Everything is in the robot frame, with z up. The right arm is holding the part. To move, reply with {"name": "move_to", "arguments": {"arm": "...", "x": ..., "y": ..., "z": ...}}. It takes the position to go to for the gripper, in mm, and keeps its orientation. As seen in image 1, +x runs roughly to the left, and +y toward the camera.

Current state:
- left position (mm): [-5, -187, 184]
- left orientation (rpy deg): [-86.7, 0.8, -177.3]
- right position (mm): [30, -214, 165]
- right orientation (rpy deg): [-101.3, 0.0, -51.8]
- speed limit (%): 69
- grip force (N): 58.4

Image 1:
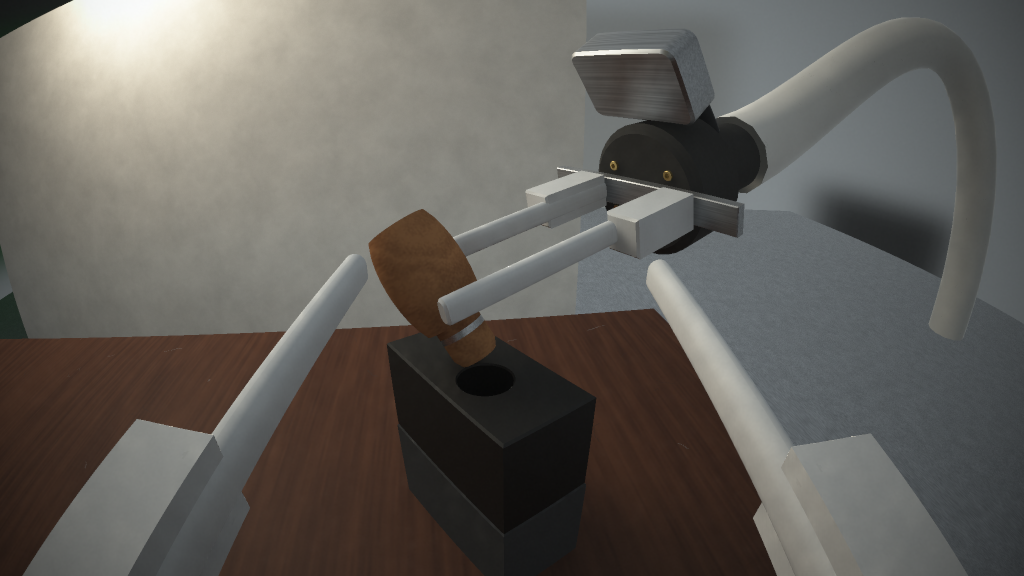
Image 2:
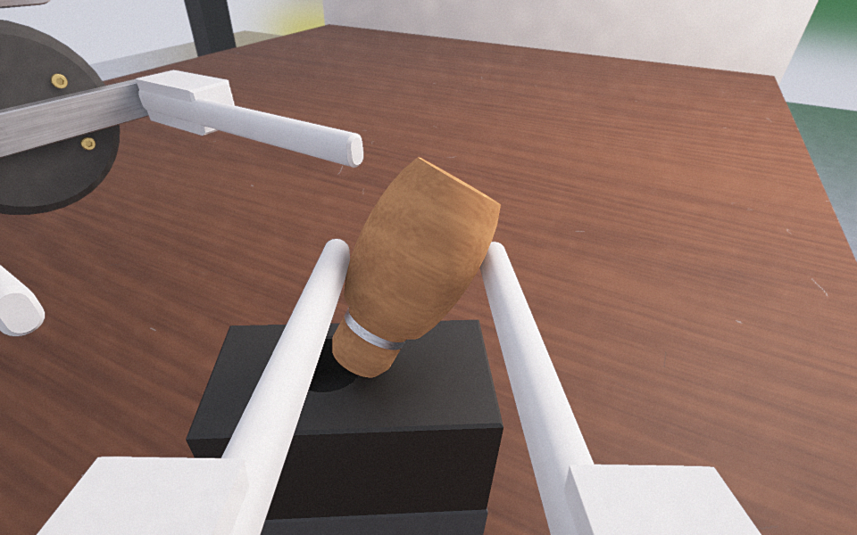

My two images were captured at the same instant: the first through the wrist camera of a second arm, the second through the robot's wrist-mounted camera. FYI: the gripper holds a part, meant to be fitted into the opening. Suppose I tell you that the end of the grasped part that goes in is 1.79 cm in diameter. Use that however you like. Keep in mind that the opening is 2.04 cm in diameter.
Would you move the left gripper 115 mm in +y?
{"name": "move_to", "arguments": {"arm": "left", "x": -5, "y": -72, "z": 184}}
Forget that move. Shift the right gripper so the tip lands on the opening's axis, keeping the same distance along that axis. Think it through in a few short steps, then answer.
Now at [30, -214, 165]
Move by [-3, 9, 0]
x: 30 - 3 = 27
y: -214 + 9 = -205
z: 165 + 0 = 165
=> {"name": "move_to", "arguments": {"arm": "right", "x": 27, "y": -205, "z": 165}}
